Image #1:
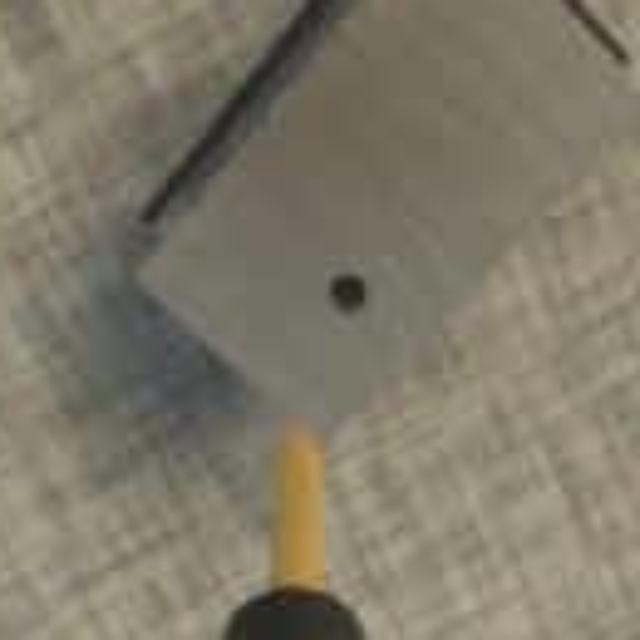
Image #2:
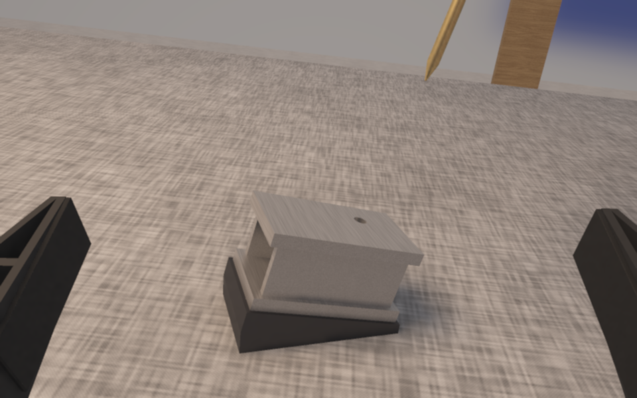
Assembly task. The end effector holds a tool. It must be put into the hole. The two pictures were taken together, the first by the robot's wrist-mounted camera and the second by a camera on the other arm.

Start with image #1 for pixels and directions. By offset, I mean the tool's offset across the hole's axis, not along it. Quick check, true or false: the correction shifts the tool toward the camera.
False

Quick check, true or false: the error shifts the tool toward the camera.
True

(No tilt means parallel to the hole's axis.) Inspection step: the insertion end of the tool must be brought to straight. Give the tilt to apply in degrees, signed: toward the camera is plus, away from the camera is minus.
-8°

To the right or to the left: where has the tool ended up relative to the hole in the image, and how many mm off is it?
To the left, 5.6 mm

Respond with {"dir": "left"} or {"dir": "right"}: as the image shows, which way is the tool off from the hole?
{"dir": "left"}
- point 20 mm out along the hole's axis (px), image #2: [377, 174]
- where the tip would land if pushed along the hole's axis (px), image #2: [368, 228]
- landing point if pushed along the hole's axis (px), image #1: [305, 262]
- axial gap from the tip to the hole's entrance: 59.4 mm
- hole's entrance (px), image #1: [347, 294]

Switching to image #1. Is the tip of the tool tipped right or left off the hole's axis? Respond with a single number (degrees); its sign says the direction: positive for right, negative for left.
0
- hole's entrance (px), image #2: [360, 220]
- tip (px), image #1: [298, 425]
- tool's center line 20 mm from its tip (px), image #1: [296, 529]
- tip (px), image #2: [425, 80]
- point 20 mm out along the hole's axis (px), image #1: [348, 343]

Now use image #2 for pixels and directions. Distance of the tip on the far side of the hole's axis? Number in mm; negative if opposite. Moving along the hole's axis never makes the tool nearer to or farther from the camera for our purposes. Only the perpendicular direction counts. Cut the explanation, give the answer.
-5.7

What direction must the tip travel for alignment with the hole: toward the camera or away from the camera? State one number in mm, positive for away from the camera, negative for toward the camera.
5.7
